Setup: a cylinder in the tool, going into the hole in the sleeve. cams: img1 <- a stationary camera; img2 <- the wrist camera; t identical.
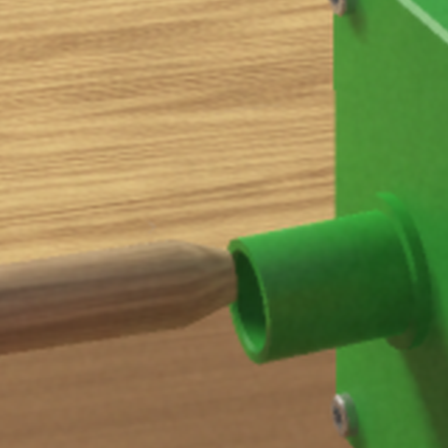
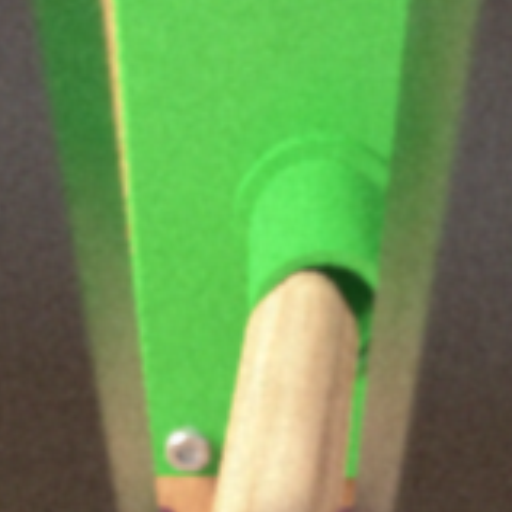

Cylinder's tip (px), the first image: (230, 275)
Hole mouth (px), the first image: (246, 301)
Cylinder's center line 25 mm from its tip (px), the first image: (32, 304)
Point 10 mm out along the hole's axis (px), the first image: (171, 316)
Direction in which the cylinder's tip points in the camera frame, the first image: [0.97, -0.13, 0.20]
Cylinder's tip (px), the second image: (307, 303)
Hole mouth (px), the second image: (324, 322)
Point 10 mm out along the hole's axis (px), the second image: (327, 377)
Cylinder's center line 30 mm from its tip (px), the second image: (281, 487)
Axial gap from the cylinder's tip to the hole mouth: 1.4 mm
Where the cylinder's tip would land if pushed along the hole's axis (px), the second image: (307, 295)
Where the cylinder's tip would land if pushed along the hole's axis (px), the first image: (241, 273)
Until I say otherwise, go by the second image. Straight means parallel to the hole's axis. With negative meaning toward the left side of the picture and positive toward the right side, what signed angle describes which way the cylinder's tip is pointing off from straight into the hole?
+6°
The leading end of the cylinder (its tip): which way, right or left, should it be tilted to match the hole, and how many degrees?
Left, 6°
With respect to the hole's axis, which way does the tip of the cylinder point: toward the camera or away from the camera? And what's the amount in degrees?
Away, 1 degree
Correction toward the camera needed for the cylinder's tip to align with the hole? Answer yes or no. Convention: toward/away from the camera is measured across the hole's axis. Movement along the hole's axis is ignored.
No
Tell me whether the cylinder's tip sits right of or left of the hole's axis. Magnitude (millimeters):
Left, 1.6 mm
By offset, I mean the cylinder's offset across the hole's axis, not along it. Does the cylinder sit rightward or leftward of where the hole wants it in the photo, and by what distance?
Leftward, 1.6 mm
